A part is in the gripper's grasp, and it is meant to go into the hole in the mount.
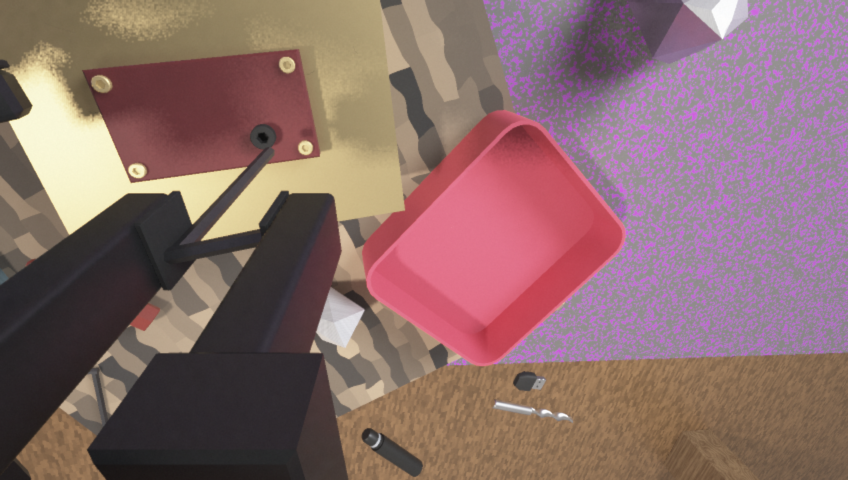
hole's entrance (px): x=262, y=138
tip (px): x=269, y=151
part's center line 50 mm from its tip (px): x=214, y=212
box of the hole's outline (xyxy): [256, 132, 268, 143]
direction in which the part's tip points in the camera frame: [0.00, -0.53, 0.85]
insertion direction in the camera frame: [-0.22, -0.42, 0.88]
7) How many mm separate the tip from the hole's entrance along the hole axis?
Hard to tell from nearly end-on: about 11 to 32 mm. A side view would help.
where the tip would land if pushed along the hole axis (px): x=274, y=142
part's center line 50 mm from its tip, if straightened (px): x=249, y=192
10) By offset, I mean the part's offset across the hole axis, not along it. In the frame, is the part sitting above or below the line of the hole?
Below
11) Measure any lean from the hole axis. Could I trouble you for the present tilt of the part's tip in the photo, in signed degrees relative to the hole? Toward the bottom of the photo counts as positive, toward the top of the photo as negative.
-7°
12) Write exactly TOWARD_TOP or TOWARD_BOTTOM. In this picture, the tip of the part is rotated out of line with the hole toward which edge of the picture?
TOWARD_TOP
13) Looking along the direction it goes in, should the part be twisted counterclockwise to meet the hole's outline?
No.
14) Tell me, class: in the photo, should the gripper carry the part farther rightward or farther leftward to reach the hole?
It should carry it farther leftward.
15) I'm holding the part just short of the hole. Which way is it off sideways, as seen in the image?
Right.
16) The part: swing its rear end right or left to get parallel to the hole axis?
right
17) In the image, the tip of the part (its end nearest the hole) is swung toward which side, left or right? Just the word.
right
